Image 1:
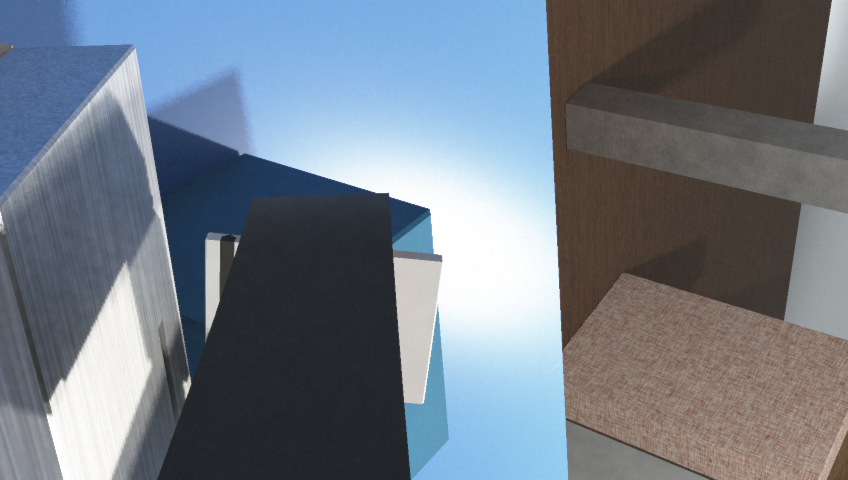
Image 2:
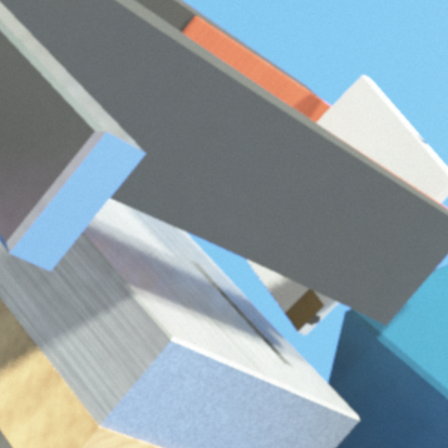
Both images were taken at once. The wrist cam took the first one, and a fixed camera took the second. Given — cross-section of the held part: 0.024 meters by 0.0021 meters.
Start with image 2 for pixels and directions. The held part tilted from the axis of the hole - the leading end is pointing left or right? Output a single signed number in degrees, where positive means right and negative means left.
-4

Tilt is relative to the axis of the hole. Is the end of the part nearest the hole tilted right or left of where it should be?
left

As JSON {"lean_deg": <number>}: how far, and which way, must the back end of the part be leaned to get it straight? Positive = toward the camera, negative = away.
{"lean_deg": -6}

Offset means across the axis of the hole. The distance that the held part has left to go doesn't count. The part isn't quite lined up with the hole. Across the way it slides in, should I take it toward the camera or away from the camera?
toward

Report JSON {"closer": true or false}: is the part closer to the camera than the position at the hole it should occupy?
{"closer": false}

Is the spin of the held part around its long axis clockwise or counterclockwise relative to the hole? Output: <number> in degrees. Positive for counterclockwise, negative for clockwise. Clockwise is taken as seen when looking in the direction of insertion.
0

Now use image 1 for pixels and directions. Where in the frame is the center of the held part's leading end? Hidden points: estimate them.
(206, 311)

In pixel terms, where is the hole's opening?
(173, 401)

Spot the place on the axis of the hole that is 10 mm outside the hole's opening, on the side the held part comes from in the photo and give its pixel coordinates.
(248, 397)

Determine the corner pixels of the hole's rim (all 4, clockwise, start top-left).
(162, 318), (188, 464), (184, 477), (158, 329)

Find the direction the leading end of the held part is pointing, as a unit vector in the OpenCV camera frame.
[-0.99, -0.10, -0.06]

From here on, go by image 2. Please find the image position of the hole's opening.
(239, 311)

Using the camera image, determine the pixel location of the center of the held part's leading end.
(261, 277)

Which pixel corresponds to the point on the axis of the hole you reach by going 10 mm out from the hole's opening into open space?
(283, 259)

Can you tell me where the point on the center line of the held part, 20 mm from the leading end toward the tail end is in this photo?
(353, 185)

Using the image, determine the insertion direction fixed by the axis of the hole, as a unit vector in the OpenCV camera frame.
[-0.60, 0.77, 0.20]

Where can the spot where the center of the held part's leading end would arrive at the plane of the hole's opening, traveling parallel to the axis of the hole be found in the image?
(245, 296)

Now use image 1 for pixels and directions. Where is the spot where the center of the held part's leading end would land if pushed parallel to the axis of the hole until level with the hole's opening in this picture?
(179, 312)

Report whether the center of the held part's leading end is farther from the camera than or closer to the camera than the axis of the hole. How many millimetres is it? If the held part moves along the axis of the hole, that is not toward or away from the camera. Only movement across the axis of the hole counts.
3.6 mm farther

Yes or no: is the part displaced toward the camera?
No
